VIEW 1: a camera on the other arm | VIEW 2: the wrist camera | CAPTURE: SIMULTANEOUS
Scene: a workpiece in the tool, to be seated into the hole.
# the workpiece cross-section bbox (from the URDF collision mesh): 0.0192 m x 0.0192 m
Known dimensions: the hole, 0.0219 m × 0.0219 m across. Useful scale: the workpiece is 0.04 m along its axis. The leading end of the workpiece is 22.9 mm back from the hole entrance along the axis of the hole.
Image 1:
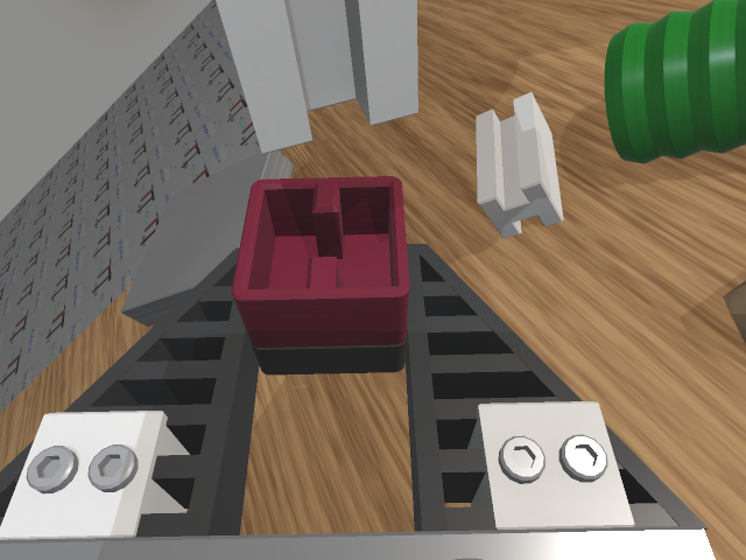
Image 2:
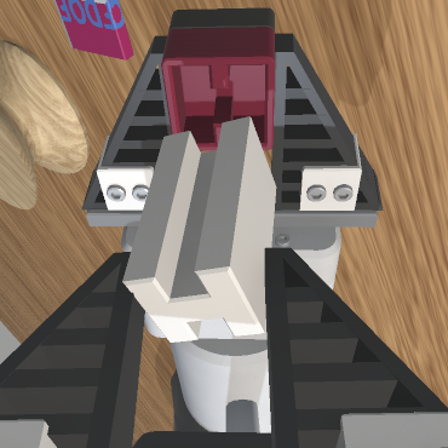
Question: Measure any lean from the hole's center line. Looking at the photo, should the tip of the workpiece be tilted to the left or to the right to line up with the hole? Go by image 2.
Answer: To the left.

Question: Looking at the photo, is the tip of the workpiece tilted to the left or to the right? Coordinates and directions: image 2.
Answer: To the right.
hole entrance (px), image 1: (323, 230)
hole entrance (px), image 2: (220, 108)
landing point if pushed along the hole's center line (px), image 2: (227, 99)
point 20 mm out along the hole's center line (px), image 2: (215, 161)
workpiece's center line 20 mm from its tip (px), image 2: (210, 227)
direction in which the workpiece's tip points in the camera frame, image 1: [0.08, 0.61, 0.79]

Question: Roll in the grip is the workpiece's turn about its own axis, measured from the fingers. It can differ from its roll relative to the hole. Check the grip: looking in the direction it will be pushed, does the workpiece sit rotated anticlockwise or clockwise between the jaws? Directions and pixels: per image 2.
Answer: It sits rotated anticlockwise between the jaws.

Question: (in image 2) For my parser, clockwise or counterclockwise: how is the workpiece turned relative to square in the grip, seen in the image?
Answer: counterclockwise
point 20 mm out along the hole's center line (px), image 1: (309, 125)
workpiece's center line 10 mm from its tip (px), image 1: (308, 16)
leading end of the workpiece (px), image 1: (322, 94)

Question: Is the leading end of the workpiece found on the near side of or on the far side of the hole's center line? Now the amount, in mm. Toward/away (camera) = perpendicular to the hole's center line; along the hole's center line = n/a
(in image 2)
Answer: 2.7 mm to the near side

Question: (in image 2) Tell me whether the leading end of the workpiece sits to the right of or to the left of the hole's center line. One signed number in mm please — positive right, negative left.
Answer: 1.5

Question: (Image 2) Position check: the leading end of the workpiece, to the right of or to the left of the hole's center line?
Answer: right
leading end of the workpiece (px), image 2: (222, 161)
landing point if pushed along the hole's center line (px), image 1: (335, 219)

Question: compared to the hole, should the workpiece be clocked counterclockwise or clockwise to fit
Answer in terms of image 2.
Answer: clockwise

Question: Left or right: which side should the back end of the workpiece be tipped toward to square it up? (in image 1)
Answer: Right

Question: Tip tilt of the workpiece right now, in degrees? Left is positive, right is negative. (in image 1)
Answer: -3°
